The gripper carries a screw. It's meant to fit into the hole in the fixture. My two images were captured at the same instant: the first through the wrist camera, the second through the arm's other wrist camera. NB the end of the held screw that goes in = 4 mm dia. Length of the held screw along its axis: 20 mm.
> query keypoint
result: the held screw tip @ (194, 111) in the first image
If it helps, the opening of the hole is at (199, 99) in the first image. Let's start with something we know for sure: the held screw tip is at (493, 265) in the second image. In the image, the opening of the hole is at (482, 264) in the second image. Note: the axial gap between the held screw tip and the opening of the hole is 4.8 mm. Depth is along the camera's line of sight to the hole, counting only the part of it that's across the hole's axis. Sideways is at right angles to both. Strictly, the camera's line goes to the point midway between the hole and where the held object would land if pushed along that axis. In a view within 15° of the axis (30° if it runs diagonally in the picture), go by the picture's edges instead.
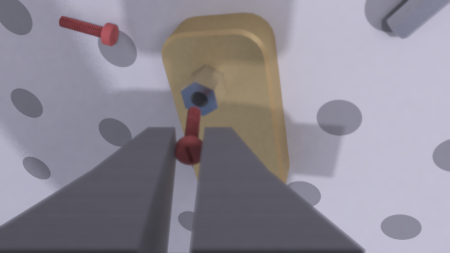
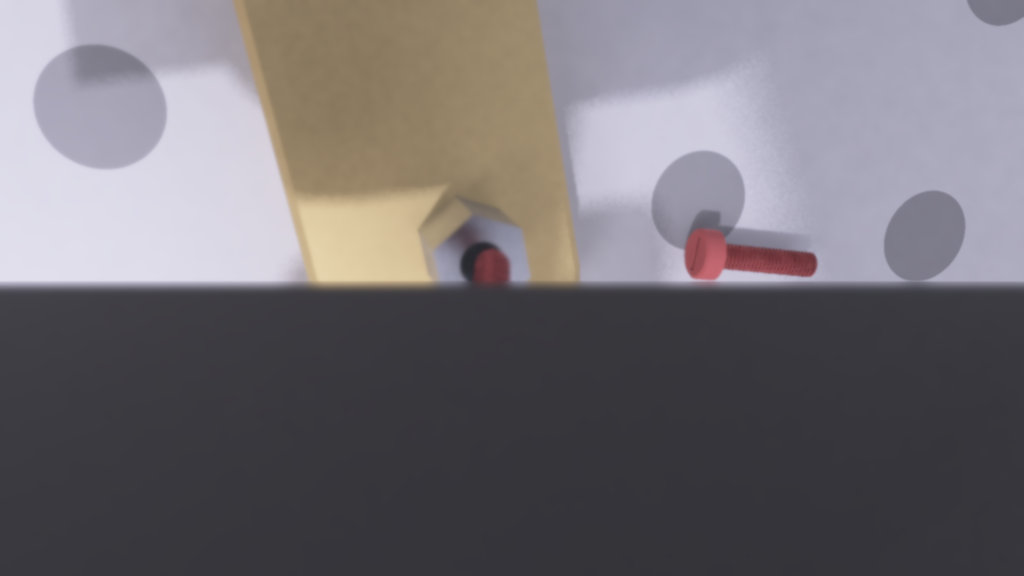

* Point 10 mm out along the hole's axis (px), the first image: (188, 118)
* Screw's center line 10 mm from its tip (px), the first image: (192, 132)
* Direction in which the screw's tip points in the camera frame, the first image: [0.00, -0.58, 0.82]
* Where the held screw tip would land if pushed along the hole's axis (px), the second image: (483, 254)
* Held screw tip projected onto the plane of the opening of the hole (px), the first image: (199, 102)

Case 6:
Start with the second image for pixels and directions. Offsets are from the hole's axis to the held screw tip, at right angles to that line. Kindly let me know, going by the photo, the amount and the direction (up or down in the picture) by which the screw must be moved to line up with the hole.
Down, 1.2 mm

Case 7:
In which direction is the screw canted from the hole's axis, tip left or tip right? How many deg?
14.6° right

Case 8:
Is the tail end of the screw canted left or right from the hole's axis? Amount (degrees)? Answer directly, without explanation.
14.6° left

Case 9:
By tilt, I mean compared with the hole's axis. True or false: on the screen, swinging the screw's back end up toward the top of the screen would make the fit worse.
False

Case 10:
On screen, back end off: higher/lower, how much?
Lower, 2.3°

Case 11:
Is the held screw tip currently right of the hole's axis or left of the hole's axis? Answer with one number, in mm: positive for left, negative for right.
-0.1

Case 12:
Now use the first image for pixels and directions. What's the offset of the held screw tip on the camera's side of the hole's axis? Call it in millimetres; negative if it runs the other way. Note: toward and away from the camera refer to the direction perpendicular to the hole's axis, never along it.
-1.1

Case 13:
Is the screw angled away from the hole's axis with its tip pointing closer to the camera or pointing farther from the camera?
Farther

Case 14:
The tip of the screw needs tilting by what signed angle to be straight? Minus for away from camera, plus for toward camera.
+8.5°
